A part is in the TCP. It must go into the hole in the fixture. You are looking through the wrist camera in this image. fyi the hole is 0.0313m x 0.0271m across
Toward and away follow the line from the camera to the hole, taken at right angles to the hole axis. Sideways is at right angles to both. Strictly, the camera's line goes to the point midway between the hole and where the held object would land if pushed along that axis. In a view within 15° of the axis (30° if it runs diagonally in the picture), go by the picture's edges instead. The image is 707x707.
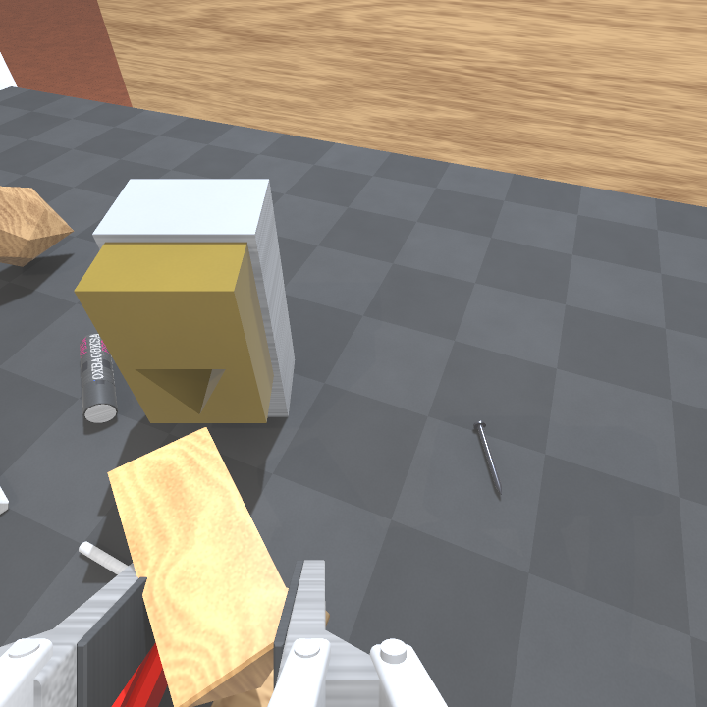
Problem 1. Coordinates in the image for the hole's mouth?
(187, 385)
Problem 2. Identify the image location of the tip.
(166, 462)
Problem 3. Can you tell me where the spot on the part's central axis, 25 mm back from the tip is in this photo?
(192, 527)
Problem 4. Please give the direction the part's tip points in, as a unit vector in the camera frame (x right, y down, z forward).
[-0.54, -0.60, 0.60]
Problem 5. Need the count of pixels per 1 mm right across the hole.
2.9
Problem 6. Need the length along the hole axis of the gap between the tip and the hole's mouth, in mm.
30.8 mm
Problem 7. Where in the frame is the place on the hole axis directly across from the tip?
(163, 462)
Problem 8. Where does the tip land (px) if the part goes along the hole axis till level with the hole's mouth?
(190, 385)
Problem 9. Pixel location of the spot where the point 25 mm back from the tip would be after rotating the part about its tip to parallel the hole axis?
(141, 542)
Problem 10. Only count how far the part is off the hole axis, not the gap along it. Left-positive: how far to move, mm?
0.9 mm
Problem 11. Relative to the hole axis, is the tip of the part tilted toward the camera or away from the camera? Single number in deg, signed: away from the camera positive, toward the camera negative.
17
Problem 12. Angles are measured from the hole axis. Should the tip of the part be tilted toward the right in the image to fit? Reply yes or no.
yes
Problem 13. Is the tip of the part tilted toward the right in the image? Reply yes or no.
no
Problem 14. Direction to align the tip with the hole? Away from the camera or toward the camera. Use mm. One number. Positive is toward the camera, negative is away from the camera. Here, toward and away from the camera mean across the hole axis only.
-0.8
